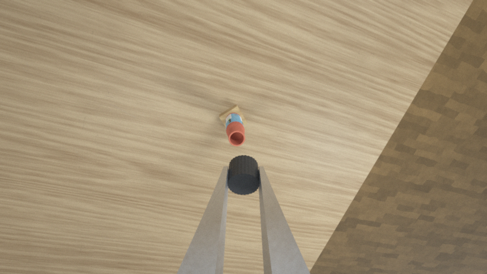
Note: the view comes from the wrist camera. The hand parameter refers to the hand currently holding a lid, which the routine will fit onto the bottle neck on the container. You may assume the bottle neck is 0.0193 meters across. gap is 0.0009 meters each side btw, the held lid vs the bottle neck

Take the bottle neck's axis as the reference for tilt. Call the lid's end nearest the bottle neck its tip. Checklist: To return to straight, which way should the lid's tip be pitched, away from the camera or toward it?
The tip should be pitched 12.7° away from the camera.

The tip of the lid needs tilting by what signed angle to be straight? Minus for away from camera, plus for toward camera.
-12.7°

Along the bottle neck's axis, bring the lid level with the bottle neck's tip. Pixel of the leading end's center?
(238, 138)

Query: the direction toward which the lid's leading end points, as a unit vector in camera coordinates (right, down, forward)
[0.00, -0.59, 0.81]

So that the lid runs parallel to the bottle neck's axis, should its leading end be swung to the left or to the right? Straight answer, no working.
left

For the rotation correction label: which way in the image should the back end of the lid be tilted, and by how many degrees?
Right, 7.8°

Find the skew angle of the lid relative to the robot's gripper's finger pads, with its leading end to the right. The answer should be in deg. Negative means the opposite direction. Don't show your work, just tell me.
0.0

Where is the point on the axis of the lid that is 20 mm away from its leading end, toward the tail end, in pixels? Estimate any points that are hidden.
(243, 184)

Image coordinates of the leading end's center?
(243, 166)

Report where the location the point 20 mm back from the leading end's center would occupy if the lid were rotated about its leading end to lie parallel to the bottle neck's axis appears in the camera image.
(246, 179)

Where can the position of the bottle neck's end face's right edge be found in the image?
(245, 137)

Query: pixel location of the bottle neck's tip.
(236, 138)
